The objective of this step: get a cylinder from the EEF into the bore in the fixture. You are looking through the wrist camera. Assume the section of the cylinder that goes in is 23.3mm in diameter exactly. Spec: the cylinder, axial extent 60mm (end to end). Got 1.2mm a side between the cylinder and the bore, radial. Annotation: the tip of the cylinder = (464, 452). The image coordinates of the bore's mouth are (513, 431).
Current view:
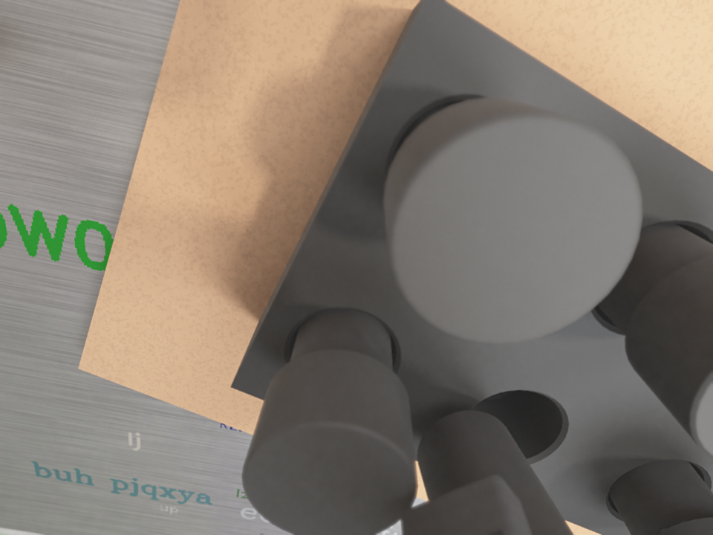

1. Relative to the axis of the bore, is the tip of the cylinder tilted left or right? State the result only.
left

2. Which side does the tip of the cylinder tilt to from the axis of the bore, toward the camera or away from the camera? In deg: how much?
away, 8°

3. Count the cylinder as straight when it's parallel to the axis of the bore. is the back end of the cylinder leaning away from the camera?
no

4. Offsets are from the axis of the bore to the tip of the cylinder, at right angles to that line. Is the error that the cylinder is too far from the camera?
No
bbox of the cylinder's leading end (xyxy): [417, 410, 511, 491]
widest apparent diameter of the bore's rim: 102 px
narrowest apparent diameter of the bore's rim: 70 px
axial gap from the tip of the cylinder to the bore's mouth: 0.8 cm
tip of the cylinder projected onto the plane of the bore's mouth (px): (458, 427)
